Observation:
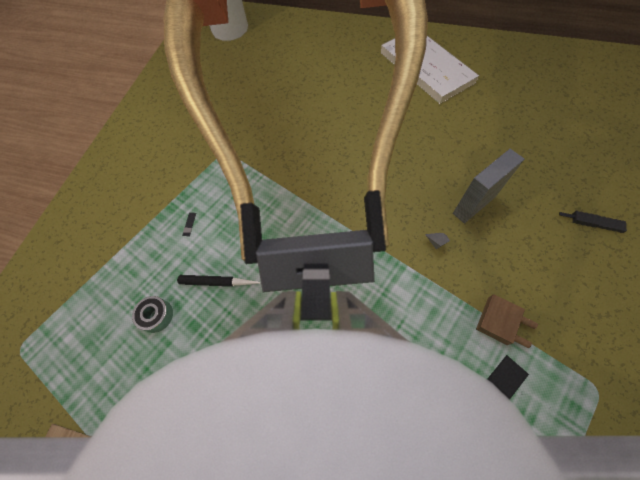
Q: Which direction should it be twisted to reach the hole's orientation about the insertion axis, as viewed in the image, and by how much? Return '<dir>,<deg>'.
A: counterclockwise,6

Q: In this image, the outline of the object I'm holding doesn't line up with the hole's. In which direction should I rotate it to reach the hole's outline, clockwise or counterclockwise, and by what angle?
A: Counterclockwise, 6°.

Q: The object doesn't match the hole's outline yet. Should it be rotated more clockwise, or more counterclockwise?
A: It should be rotated more counterclockwise.

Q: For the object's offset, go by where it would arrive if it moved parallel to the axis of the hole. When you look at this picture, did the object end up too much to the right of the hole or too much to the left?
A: right

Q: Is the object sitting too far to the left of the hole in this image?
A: No

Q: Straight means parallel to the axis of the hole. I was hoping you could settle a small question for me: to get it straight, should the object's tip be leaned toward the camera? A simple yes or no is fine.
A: No

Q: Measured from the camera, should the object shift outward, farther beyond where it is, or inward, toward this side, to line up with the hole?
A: Outward

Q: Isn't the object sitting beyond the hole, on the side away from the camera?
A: No

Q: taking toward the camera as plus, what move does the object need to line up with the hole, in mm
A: -2 mm
